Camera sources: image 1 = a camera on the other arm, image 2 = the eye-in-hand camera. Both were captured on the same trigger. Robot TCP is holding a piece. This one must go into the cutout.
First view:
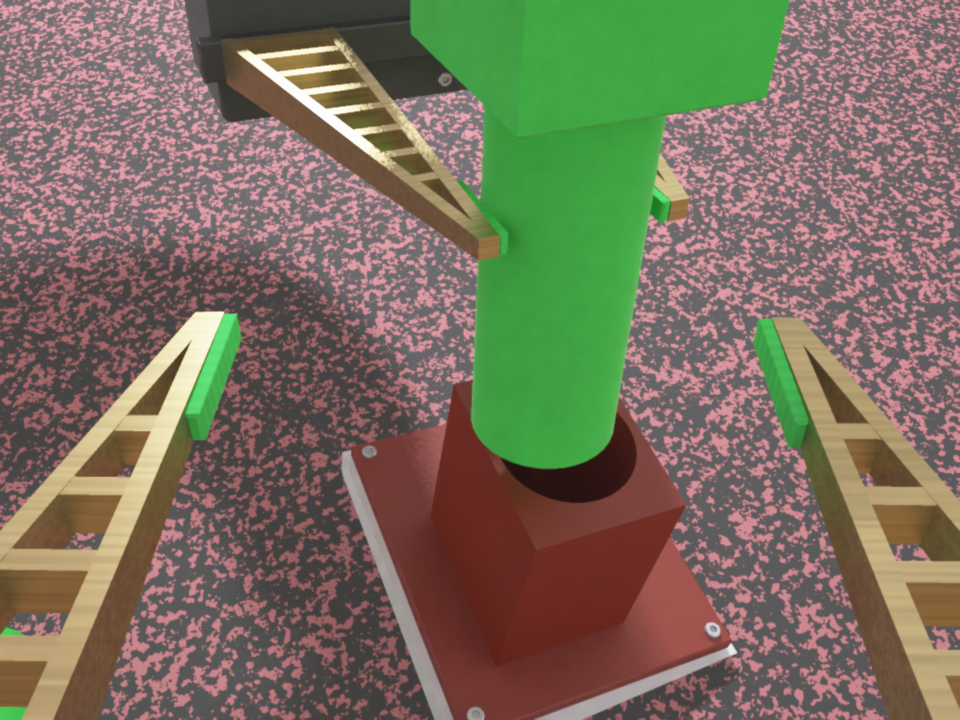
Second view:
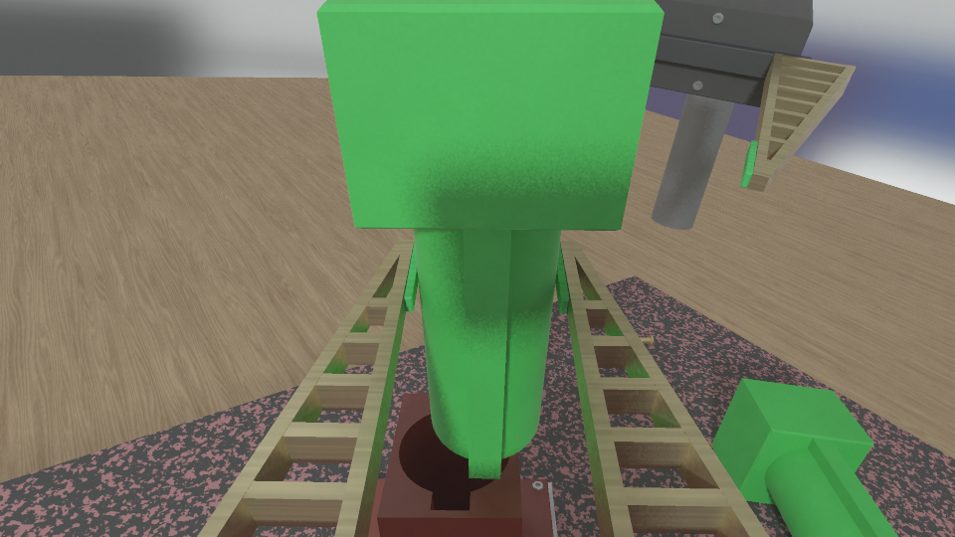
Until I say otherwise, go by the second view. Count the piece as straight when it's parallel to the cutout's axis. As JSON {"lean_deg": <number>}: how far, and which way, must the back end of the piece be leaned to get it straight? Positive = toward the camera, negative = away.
{"lean_deg": -11}
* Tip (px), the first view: (542, 418)
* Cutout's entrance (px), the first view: (566, 442)
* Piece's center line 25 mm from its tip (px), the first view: (549, 347)
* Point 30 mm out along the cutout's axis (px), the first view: (588, 377)
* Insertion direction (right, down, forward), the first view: [-0.13, 0.66, 0.74]
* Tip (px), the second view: (485, 412)
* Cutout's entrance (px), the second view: (455, 447)
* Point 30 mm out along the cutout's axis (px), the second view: (451, 386)
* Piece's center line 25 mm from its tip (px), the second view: (485, 367)
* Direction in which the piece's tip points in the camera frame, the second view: [0.00, 0.78, 0.63]
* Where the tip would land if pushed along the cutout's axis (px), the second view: (486, 445)
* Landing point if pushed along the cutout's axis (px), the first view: (531, 454)
